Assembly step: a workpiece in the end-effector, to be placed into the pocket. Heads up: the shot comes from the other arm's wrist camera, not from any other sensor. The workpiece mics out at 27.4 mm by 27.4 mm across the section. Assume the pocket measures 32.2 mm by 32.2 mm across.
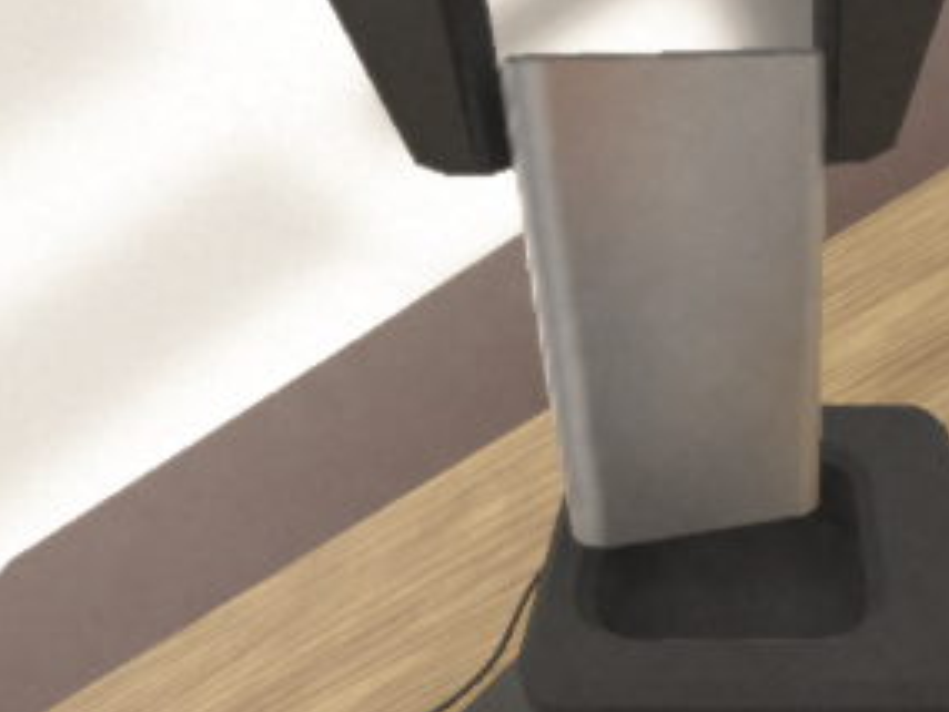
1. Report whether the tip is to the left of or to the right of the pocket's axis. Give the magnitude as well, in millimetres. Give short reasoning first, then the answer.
Tip at [680, 482], pocket at [732, 527]
Gap along the axis ≈ 6.0 mm
Pushed straight in, it lands at [684, 519]
Its miss has a component of 47.0 px left
Scale that way ≈ 7.98 px/mm
Offset = 47.0 / 7.98 = 5.9 mm
Final answer: left, 5.9 mm
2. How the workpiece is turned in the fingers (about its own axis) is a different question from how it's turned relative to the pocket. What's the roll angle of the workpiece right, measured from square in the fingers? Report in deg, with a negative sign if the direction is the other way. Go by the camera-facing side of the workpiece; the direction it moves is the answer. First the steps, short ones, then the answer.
Across its tip, its midline runs from [570, 498] to [784, 466]
Square in the fingers, that would run from [571, 486] to [789, 477]
So it's rolled about 14° right
Final answer: 14
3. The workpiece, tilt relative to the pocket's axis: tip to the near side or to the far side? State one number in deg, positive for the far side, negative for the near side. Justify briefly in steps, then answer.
If it were straight, the workpiece would be seen about 51° from end-on
It's seen about 65° from end-on
Its back end leans 65 - 51 = 14° to the far side, so its tip points to the near side
Final answer: -14
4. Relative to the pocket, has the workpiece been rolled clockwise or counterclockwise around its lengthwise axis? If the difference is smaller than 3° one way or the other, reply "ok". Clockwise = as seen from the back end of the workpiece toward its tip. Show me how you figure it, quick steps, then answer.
Across its tip, its midline runs from [570, 498] to [784, 466]
Matched to the pocket, that would run from [573, 484] to [789, 480]
So it's rolled about 17° counterclockwise
Final answer: counterclockwise
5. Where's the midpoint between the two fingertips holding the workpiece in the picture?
[660, 167]
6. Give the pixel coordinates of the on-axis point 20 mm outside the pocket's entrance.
[726, 391]
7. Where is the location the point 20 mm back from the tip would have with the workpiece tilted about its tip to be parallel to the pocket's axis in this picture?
[666, 333]
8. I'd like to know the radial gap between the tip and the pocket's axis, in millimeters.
6.3 mm
